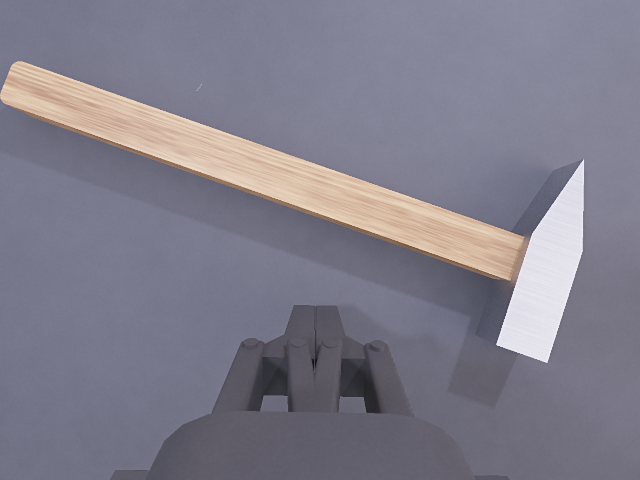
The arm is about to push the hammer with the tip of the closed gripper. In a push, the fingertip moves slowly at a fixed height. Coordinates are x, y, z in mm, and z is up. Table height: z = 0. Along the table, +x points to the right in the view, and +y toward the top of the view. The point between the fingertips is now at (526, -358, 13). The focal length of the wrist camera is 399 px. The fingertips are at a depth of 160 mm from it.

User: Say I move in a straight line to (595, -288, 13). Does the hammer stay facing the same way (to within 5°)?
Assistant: No.

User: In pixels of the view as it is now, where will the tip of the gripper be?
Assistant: (484, 151)

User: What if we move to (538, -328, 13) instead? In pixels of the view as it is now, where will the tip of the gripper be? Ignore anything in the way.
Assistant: (344, 247)

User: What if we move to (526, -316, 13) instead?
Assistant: (315, 216)

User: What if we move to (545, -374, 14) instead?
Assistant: (365, 364)
